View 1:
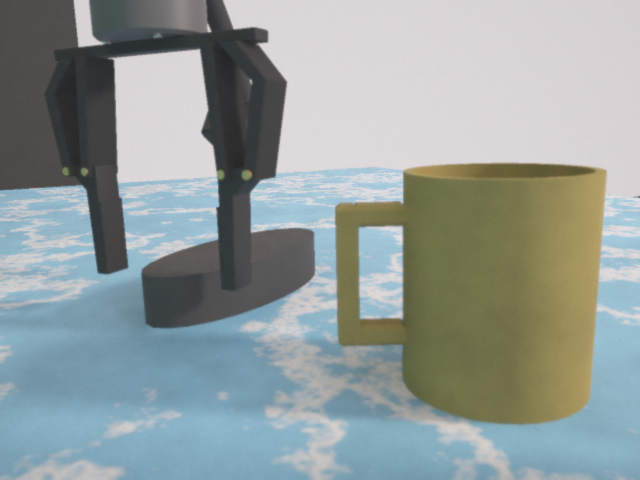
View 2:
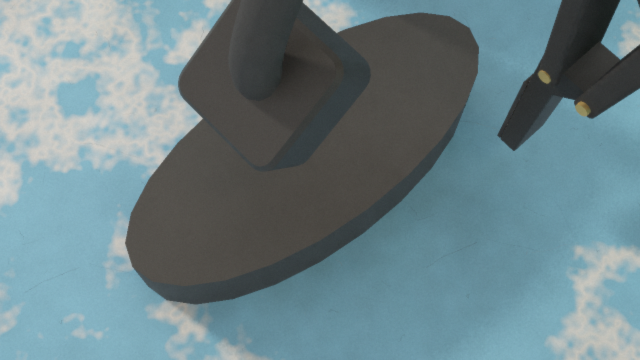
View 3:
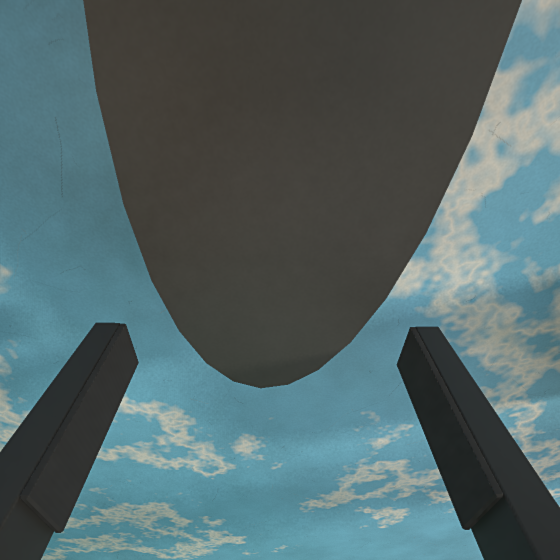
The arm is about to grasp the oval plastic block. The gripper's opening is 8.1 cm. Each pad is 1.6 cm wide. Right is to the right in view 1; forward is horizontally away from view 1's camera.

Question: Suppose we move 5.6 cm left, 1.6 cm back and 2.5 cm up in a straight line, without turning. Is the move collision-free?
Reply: Yes.
